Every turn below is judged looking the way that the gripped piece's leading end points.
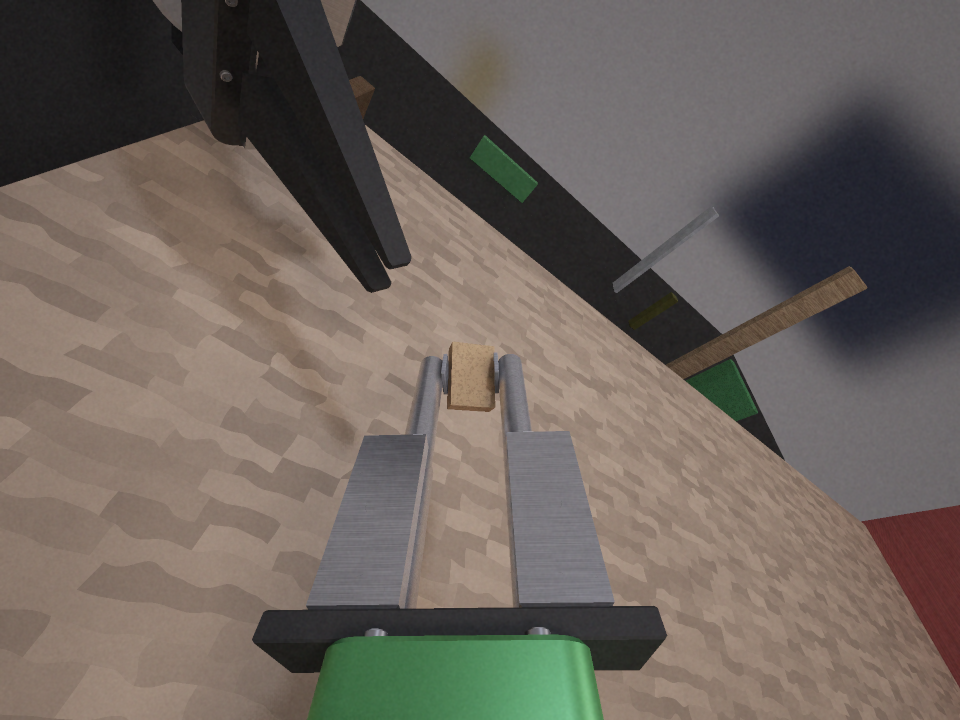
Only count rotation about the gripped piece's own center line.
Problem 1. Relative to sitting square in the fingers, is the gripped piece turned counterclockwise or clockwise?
clockwise
